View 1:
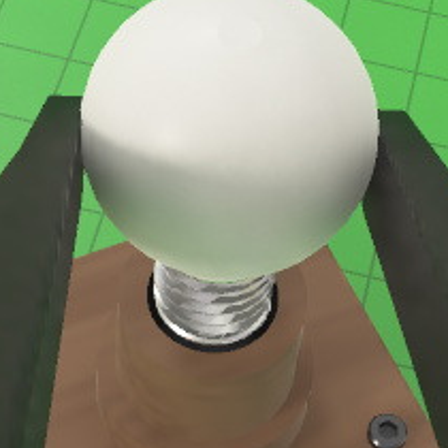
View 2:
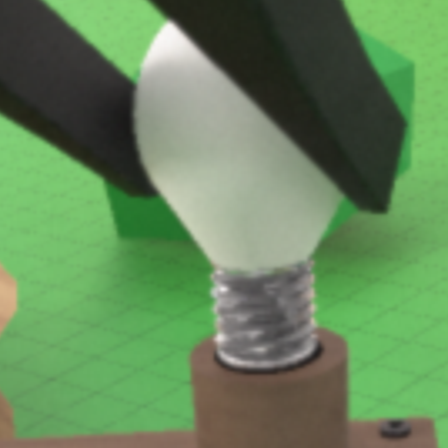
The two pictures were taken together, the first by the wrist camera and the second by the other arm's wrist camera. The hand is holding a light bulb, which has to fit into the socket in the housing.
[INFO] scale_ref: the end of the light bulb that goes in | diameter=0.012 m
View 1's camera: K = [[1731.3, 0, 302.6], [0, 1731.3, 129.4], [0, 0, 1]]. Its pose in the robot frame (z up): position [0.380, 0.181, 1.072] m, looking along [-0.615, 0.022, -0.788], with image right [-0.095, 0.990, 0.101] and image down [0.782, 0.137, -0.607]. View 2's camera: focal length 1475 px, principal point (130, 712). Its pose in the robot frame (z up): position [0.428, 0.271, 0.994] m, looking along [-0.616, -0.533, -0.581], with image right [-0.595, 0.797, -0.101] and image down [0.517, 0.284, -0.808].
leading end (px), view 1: (212, 296)
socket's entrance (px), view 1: (213, 295)
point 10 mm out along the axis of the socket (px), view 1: (219, 239)
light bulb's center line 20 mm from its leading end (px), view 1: (224, 178)
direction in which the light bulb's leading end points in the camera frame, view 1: [-0.10, 0.61, 0.79]
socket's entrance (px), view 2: (268, 352)
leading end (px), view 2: (266, 351)
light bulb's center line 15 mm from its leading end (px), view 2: (260, 225)
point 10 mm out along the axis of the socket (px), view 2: (264, 269)
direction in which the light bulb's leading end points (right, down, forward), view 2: [0.10, 0.81, 0.58]
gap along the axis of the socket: 0.2 mm
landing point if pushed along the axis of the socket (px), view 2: (266, 352)
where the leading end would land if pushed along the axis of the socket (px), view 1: (212, 297)

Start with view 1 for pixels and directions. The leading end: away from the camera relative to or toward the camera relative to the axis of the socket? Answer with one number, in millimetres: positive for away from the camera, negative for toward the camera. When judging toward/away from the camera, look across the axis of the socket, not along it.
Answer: -0.3

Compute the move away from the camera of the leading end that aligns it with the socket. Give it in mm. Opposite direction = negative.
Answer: 0.3
